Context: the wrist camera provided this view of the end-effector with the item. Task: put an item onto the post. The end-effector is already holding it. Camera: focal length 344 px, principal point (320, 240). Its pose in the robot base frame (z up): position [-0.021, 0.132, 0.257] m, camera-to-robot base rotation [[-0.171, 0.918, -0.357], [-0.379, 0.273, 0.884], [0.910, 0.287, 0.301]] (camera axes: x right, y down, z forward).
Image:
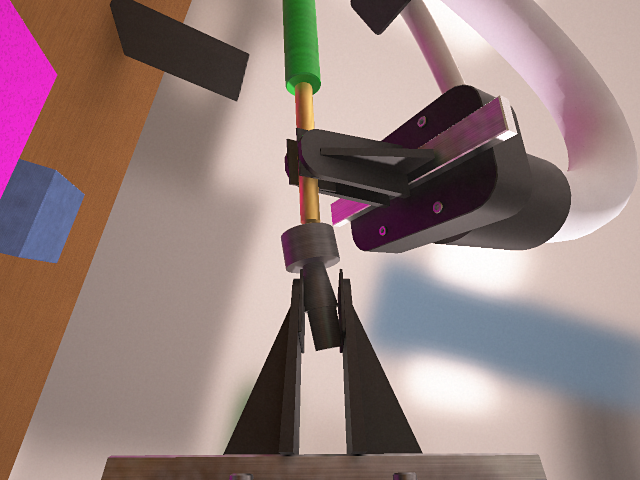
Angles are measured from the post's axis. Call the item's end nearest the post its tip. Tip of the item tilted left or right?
Left
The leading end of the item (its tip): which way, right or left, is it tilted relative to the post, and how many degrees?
Left, 7°
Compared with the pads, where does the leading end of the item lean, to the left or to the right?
Left
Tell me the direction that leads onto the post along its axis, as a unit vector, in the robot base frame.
[-0.97, 0.00, -0.25]
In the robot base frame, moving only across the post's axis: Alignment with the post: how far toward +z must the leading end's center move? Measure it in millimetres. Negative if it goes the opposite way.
2.0
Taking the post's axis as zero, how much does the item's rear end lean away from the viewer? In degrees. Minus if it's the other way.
-3
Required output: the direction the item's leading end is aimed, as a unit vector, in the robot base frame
[-0.93, 0.10, -0.34]
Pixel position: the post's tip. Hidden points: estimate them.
(310, 224)
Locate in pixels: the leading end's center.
(307, 233)
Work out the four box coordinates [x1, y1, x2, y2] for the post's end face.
[303, 222, 317, 227]
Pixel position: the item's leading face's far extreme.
(307, 241)
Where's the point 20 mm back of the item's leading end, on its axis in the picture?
(317, 286)
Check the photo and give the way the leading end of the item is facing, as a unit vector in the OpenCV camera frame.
[-0.19, -0.93, 0.32]
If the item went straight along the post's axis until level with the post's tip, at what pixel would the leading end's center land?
(306, 223)
